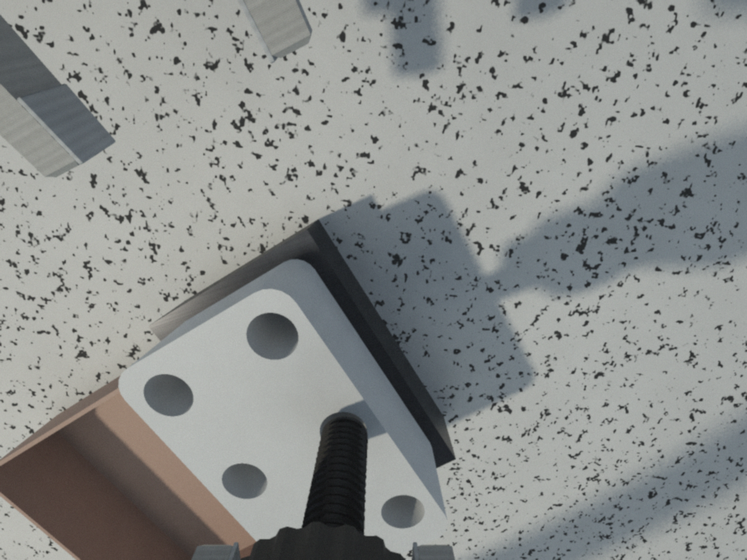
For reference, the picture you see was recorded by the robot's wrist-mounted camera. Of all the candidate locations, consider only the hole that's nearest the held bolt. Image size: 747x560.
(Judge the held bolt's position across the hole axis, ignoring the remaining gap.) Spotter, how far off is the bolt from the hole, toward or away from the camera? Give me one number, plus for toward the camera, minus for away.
+2.9 mm

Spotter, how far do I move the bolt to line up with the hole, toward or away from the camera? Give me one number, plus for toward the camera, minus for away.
-2.9 mm

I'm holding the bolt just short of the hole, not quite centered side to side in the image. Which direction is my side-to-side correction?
Leftward.

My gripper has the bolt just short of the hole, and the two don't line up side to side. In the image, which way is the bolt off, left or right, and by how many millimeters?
Right, 0.9 mm
